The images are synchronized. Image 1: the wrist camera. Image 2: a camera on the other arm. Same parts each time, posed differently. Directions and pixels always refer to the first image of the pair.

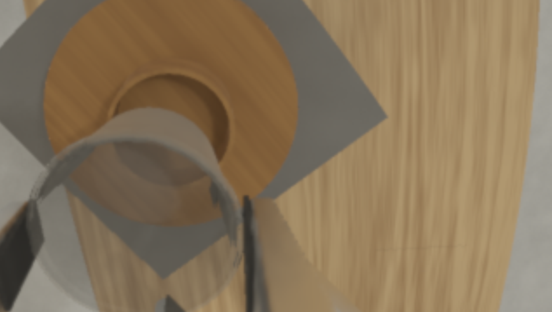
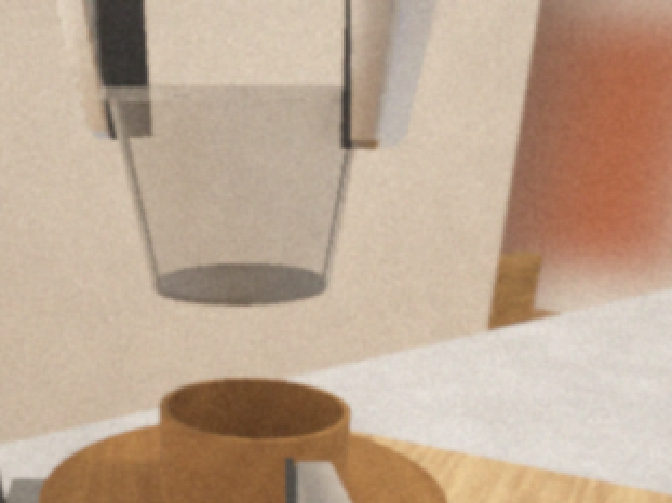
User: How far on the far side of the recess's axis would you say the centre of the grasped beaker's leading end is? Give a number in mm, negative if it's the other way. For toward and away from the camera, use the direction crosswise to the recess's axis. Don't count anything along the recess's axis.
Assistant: 3
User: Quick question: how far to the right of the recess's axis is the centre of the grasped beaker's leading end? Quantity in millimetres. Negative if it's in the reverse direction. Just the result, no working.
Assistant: -3
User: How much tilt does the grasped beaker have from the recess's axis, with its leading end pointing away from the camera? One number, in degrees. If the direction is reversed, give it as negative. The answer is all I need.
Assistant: -3
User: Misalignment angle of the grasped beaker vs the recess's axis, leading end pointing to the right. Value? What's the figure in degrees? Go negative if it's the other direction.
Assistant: 1
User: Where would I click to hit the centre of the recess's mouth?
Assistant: (170, 131)
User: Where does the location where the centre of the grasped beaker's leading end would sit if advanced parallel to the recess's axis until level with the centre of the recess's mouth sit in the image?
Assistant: (159, 137)

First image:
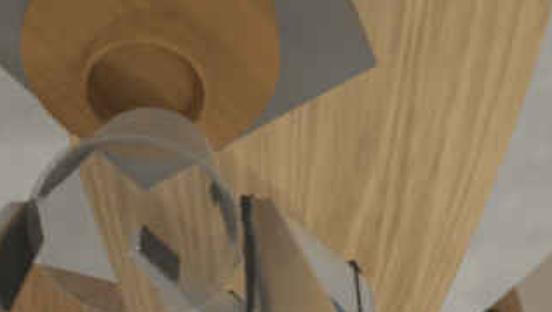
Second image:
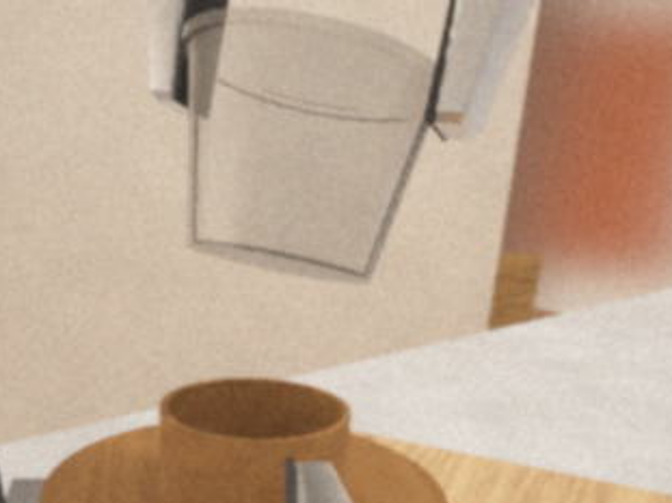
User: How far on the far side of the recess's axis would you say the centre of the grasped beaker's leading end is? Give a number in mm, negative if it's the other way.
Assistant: 2
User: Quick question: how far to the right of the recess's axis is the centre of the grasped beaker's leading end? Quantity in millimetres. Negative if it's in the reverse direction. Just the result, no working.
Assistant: 7
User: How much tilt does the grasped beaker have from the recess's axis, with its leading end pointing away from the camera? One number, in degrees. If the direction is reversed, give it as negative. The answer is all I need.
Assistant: 16
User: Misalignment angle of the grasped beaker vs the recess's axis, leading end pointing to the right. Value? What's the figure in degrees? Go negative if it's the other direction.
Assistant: 3
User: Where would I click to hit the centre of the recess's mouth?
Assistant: (144, 95)
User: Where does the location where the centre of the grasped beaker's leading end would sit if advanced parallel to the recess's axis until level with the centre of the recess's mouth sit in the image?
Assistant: (163, 104)

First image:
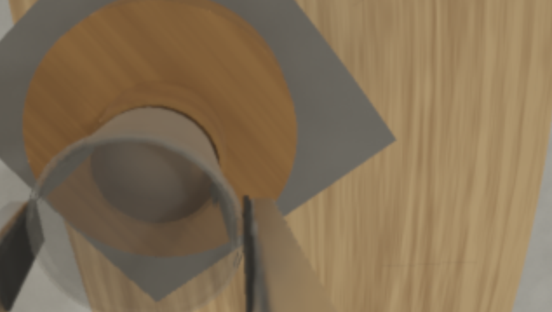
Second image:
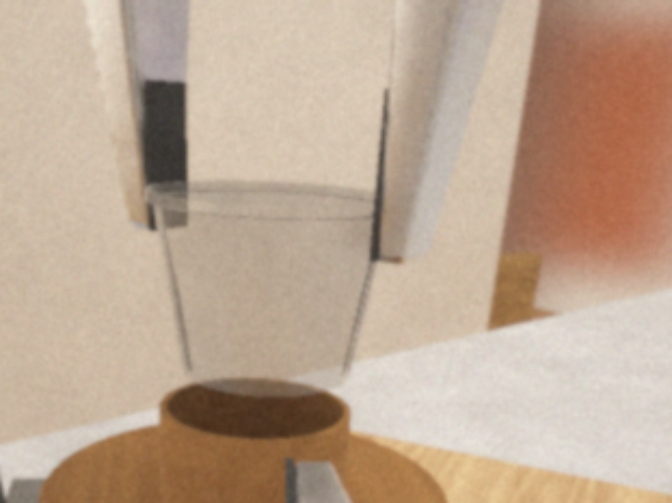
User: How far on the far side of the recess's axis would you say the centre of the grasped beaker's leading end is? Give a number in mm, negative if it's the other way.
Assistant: -3
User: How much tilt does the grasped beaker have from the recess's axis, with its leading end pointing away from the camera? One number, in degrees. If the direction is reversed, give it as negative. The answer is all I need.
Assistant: 0
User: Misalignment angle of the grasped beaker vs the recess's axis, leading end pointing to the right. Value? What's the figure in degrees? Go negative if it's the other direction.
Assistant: 0
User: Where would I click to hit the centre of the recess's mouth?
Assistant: (154, 167)
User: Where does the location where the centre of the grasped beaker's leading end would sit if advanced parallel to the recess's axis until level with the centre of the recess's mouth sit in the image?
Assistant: (155, 157)

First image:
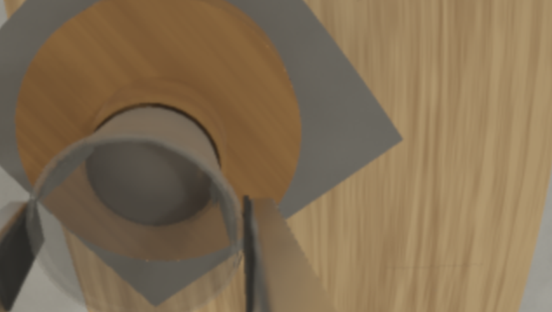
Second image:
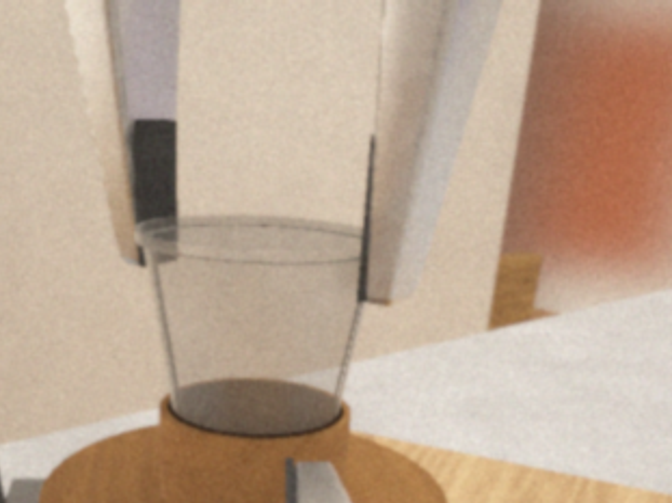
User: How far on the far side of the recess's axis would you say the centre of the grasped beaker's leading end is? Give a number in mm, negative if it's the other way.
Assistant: 0
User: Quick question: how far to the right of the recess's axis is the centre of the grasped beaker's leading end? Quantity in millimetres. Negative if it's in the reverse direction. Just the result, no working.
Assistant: 0
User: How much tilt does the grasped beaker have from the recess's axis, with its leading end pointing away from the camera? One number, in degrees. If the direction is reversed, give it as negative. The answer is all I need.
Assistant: 0
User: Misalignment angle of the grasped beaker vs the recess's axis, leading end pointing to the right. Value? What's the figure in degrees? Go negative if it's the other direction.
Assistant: 0
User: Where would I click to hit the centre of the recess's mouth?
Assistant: (152, 167)
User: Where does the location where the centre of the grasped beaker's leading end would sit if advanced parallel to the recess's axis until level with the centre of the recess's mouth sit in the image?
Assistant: (152, 167)

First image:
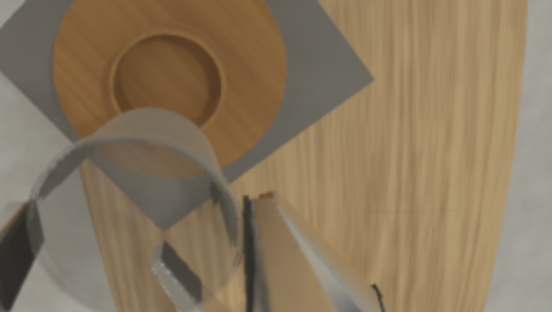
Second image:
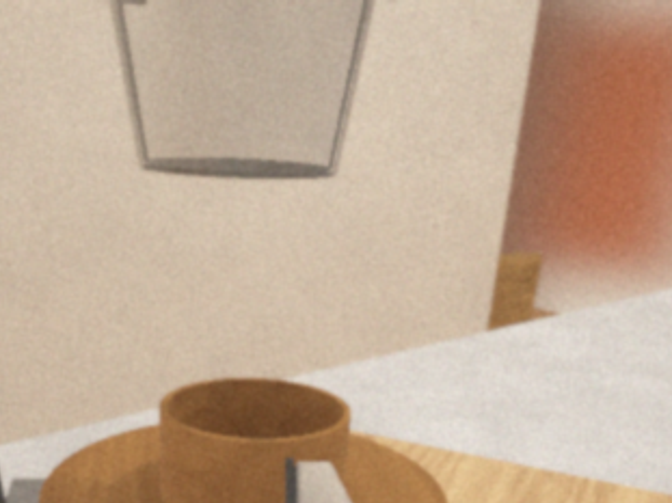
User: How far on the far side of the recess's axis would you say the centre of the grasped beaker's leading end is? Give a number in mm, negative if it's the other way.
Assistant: 8
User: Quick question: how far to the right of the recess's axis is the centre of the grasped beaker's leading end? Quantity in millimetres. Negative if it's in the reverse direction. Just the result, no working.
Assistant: 3
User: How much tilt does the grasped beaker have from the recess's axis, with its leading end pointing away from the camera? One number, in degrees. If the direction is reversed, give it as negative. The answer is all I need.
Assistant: 0
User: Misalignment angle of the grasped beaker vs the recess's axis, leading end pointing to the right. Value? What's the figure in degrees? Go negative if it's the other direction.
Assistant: 0
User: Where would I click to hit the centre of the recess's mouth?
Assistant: (166, 87)
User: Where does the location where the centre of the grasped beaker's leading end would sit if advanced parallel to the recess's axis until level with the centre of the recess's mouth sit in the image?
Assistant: (168, 111)

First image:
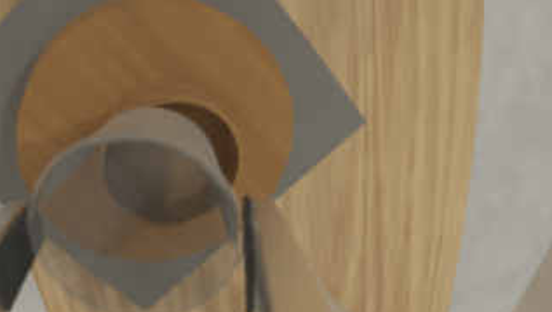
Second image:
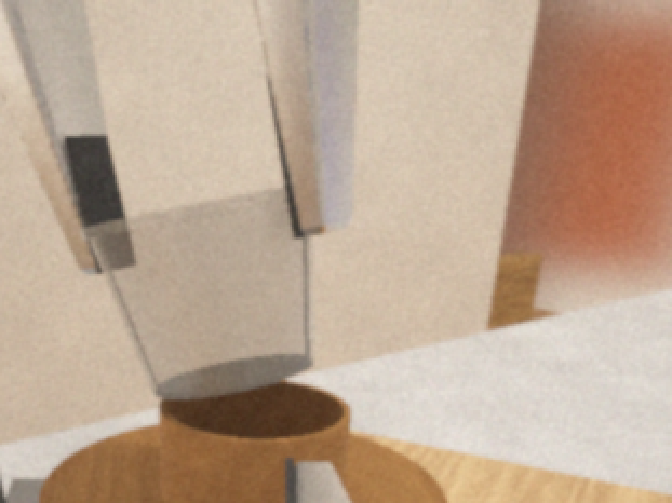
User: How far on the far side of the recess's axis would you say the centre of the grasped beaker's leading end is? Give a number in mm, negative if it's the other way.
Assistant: -4
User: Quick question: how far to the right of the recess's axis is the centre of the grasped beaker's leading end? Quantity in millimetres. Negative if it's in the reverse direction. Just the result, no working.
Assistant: -6
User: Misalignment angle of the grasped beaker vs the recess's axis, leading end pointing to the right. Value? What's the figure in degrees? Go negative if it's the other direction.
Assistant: 14
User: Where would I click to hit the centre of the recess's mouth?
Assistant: (175, 165)
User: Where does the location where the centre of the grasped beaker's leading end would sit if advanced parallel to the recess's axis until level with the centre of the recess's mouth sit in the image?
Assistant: (149, 162)
